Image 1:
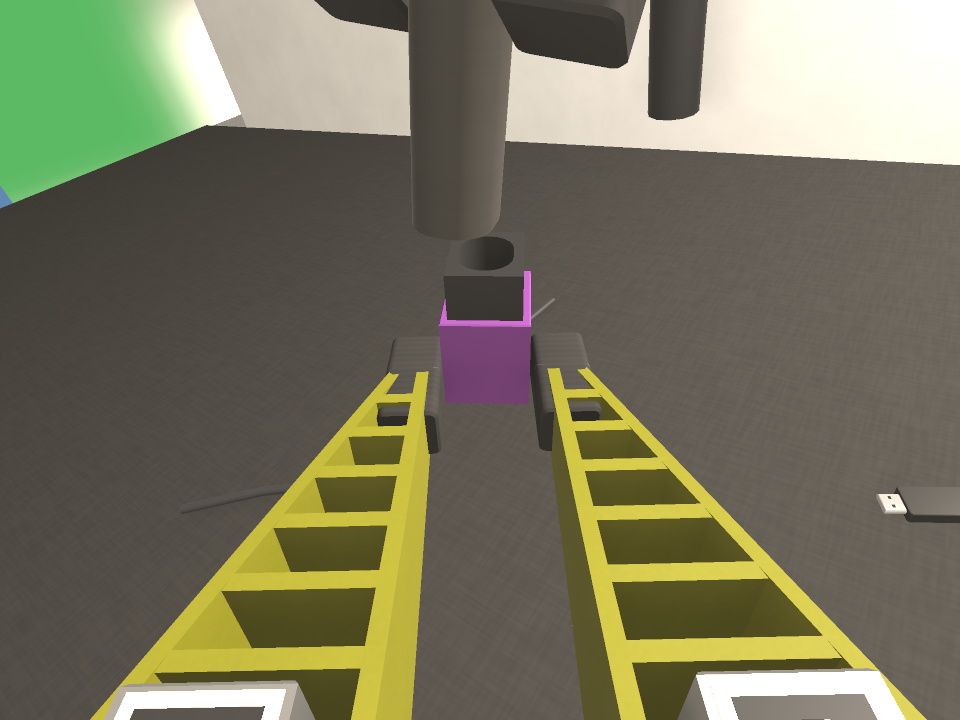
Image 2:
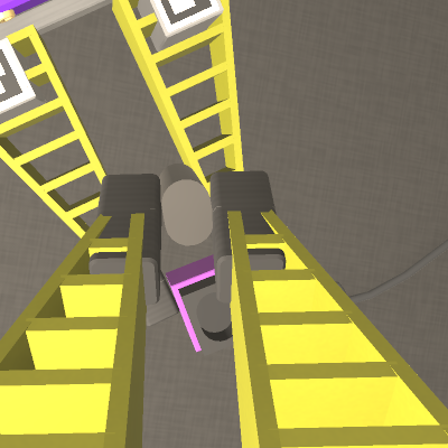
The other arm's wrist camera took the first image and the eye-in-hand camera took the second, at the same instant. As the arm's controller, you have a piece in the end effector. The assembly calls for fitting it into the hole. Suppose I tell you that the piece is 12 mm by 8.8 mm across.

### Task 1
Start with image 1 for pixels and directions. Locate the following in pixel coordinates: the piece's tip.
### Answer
x=457, y=218
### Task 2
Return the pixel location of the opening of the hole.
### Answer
x=486, y=252
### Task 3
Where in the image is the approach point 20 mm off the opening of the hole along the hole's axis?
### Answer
x=483, y=145
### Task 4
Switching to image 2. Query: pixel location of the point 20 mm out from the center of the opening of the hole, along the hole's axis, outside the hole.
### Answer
x=231, y=338
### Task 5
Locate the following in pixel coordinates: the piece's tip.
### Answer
x=179, y=190
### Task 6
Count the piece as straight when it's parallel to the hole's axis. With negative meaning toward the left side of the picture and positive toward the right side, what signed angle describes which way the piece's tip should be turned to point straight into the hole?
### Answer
-2.9°
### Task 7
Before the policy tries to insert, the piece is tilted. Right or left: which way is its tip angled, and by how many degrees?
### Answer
Right, 2.9 degrees
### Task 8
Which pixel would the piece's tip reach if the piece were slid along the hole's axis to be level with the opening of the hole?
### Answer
x=169, y=185
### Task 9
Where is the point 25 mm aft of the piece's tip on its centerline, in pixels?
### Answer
x=186, y=209
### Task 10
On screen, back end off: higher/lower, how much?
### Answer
Lower, 5.0°
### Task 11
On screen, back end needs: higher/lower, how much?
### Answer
Higher, 5.0°
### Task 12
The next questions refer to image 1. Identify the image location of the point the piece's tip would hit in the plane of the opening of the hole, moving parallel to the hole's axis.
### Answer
x=467, y=382
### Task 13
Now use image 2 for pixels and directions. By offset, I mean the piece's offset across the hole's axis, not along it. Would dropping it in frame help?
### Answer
Yes
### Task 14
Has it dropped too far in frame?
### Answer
No
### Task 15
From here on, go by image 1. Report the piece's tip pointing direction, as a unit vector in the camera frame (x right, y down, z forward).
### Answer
[-0.05, 0.82, 0.57]
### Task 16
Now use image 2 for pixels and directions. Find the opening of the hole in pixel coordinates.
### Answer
x=217, y=316
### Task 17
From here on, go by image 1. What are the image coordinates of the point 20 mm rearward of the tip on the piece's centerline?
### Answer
x=463, y=6
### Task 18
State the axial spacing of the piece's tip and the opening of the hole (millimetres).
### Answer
24 mm
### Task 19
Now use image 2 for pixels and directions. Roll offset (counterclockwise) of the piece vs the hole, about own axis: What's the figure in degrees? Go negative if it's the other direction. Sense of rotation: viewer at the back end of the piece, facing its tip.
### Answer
-10.5
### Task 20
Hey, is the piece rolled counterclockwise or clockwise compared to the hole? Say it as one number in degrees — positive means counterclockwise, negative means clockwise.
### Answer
-10.5
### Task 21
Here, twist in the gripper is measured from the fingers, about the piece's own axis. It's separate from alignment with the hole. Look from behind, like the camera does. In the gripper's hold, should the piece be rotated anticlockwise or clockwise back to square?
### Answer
It should be rotated clockwise by 8.2 degrees.
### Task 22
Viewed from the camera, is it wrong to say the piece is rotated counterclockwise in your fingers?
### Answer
No
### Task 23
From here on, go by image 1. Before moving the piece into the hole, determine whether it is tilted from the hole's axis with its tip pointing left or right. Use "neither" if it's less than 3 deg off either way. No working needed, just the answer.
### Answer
Left
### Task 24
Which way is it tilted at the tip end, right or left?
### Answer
left
